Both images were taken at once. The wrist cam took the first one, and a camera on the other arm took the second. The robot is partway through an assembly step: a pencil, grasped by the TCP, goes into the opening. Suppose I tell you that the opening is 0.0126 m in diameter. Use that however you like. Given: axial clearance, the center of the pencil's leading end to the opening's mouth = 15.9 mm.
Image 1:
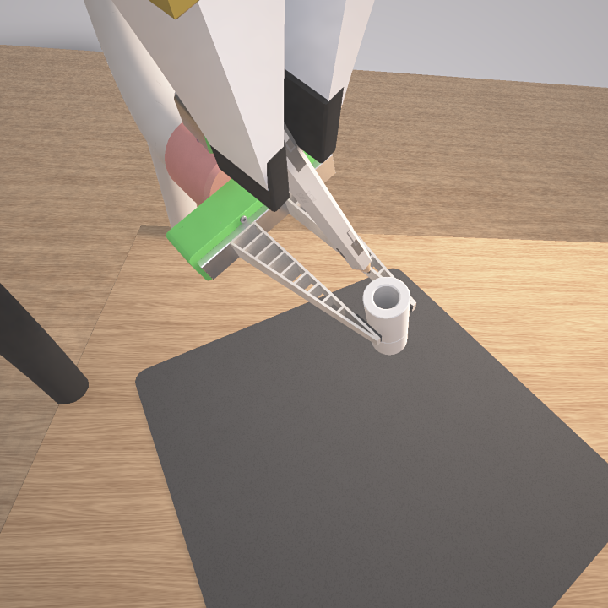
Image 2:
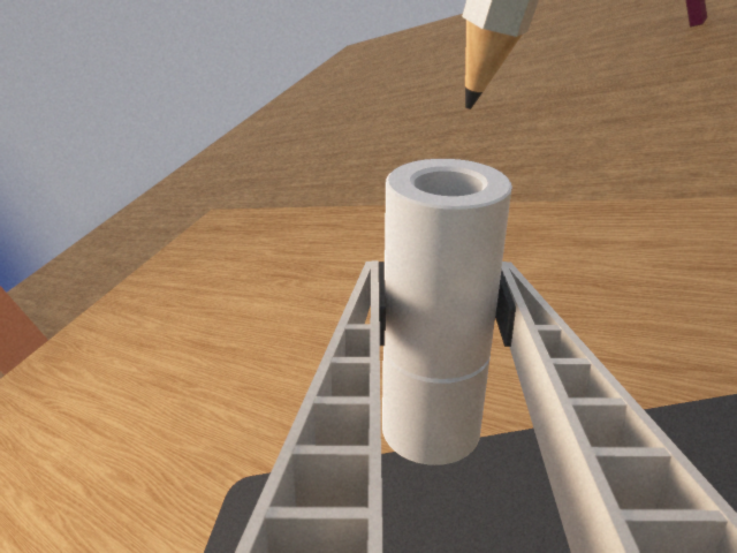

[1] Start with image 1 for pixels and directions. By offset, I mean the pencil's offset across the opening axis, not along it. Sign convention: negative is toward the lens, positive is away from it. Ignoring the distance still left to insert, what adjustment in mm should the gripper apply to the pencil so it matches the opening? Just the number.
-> -5.8

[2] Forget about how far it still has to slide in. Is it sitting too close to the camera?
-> No

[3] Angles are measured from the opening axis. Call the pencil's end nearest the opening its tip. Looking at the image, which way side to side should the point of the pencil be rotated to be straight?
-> Left

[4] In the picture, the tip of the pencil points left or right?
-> right

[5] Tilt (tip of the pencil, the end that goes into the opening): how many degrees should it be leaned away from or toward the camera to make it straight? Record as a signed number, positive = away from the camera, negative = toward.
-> -4°

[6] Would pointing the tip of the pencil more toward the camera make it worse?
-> No

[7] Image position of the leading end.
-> (369,272)

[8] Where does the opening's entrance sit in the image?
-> (386,296)

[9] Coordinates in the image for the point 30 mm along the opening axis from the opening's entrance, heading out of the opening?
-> (383,265)

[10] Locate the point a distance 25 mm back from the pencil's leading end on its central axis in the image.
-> (351,247)

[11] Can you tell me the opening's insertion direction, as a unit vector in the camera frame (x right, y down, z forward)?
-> [0.24, 0.41, 0.88]

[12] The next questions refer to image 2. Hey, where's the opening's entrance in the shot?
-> (448,180)

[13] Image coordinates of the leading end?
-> (468,107)

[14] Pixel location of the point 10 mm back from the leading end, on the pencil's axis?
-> (488,44)

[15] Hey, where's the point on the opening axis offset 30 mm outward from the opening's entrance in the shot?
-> (461,2)

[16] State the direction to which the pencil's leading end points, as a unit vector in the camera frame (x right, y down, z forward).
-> [-0.21, 0.78, 0.59]

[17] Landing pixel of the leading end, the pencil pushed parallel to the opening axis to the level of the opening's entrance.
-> (460,200)

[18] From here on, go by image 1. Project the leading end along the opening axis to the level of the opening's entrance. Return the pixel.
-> (371,287)
